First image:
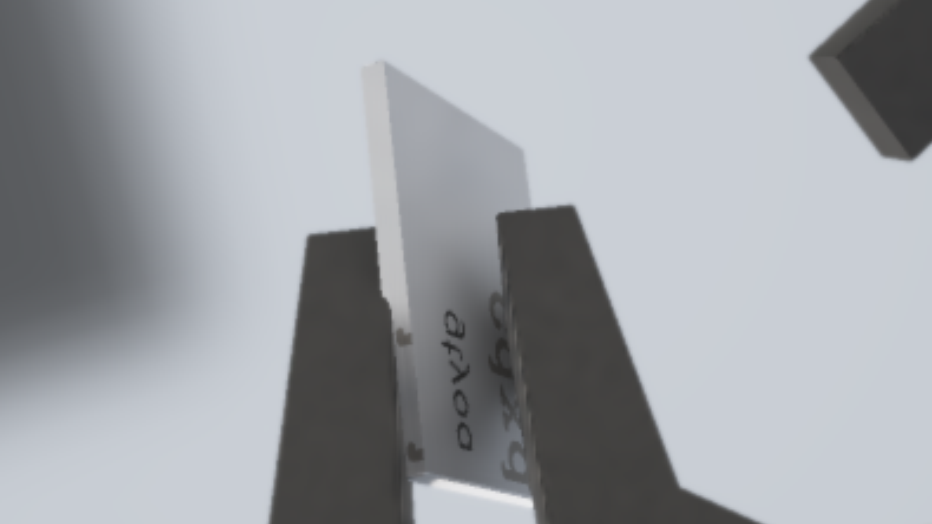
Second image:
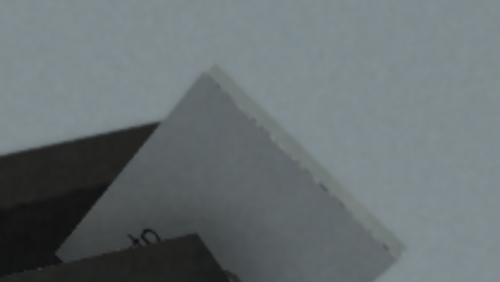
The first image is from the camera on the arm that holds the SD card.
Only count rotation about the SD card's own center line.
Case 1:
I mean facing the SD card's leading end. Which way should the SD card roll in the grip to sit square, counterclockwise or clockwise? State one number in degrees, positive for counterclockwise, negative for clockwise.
27.5

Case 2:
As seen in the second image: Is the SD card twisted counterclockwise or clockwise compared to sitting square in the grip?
clockwise

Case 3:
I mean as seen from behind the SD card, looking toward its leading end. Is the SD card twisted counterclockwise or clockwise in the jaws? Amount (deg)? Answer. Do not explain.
27.5° counterclockwise
